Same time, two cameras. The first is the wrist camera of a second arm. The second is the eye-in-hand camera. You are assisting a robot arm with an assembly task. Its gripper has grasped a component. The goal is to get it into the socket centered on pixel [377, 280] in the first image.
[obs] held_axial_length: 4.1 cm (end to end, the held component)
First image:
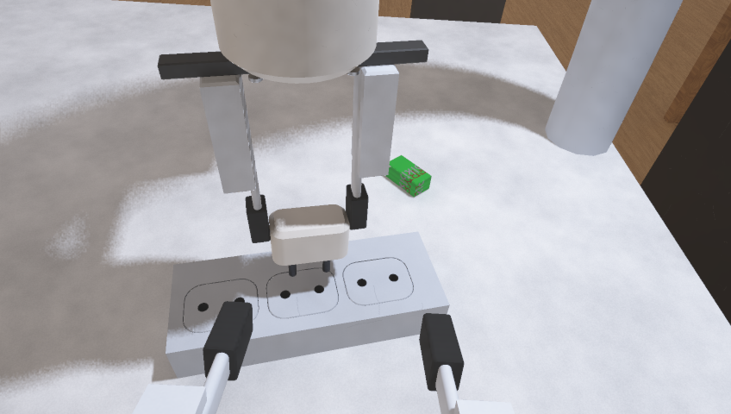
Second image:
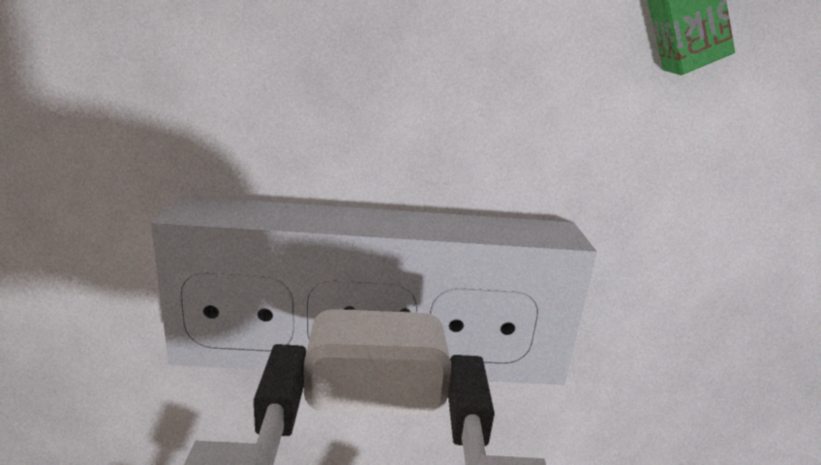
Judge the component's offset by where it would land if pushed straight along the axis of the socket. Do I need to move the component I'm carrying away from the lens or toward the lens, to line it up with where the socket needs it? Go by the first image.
I need to move it away from the lens.
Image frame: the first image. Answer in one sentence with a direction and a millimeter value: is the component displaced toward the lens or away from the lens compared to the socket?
It is displaced 0.6 mm toward the lens.
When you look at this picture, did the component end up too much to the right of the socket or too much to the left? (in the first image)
left
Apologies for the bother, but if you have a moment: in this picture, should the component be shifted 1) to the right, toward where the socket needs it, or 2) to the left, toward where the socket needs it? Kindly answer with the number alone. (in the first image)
1
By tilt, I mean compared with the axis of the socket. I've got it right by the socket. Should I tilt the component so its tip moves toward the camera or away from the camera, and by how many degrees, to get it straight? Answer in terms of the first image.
Tip away from the camera, 3.7°
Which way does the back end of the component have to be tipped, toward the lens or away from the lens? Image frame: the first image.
Toward the lens
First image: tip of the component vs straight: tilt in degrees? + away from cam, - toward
-3.7°
